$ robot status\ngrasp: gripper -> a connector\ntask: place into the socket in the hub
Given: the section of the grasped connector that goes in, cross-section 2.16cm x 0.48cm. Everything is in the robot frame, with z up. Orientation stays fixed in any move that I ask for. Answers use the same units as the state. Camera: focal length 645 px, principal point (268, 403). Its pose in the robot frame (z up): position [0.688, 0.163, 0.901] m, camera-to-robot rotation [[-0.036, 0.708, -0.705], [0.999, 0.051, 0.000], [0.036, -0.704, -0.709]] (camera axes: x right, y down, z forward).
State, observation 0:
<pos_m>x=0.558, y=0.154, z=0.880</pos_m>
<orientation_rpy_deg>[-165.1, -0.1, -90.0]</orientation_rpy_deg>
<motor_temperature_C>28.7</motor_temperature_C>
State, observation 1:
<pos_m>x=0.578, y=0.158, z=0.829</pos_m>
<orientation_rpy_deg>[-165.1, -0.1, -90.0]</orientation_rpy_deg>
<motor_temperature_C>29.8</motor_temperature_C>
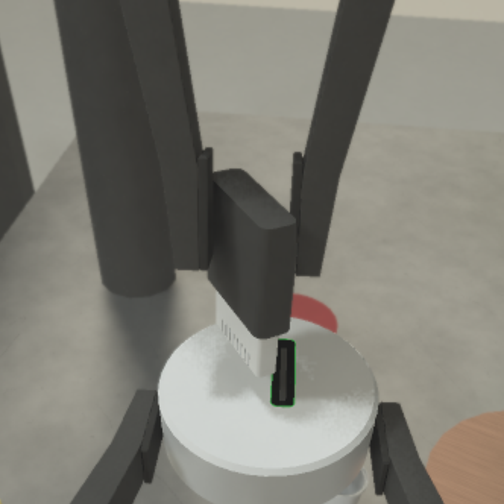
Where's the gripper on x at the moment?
0.578 m
